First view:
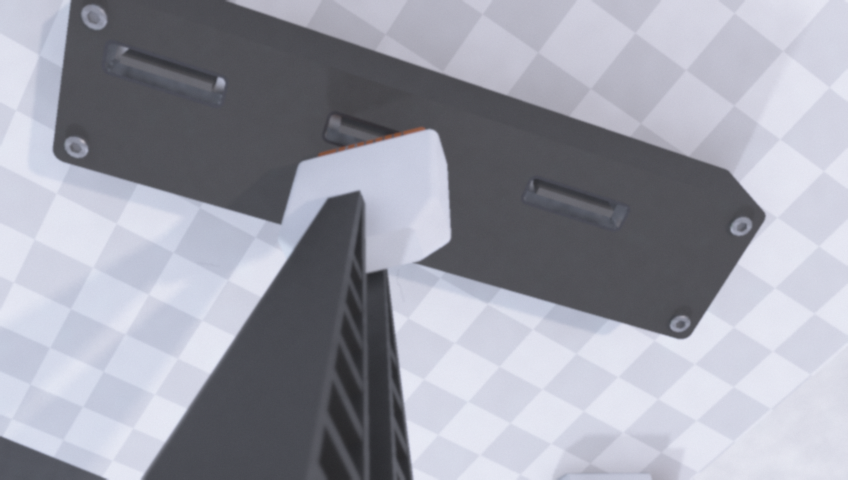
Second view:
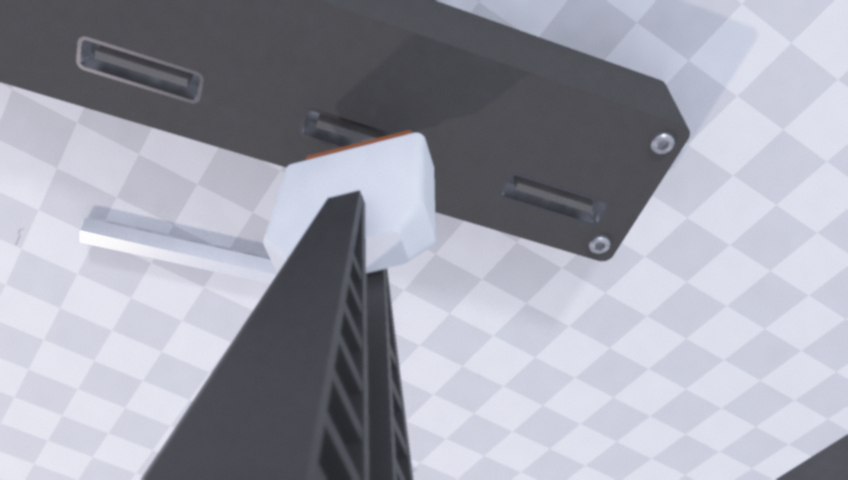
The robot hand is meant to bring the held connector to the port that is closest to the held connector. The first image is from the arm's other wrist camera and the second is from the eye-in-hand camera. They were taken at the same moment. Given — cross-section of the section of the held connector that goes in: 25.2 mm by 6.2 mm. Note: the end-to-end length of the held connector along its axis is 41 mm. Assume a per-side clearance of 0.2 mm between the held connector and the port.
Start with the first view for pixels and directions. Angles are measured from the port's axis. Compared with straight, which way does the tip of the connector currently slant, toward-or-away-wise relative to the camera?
Toward the camera

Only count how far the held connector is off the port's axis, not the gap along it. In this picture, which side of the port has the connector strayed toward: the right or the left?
It has strayed toward the left.

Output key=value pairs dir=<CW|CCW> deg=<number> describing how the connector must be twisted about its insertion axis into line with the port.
dir=CW deg=34.9
